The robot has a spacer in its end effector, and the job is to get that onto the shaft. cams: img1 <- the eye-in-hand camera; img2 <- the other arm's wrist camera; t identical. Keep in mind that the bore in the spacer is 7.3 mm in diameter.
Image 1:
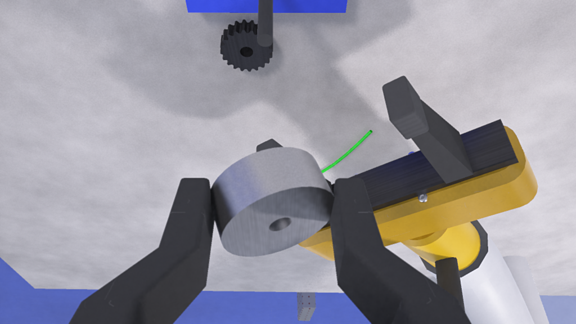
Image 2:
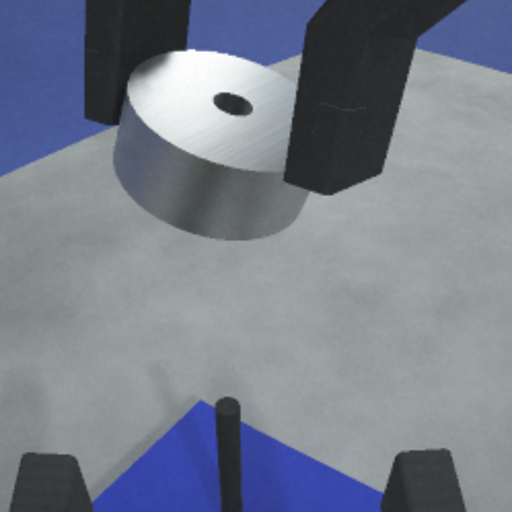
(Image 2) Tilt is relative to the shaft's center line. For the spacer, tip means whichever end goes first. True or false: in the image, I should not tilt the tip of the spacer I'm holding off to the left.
True

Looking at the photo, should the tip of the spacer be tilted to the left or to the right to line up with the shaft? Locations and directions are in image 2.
To the right.

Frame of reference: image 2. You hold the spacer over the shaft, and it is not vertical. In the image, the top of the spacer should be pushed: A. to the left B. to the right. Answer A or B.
A

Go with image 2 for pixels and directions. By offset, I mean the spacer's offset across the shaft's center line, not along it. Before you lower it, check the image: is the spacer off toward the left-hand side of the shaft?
Yes

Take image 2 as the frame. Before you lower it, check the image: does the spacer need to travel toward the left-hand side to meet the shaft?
No

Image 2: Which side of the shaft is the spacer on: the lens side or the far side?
the lens side

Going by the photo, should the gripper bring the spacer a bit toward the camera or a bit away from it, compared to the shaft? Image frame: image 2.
A bit away from the camera, 3.1 mm.

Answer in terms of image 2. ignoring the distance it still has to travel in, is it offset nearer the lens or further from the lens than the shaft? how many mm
nearer the lens, 3.1 mm

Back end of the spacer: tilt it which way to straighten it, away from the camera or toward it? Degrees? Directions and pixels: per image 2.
Away from the camera, 11°
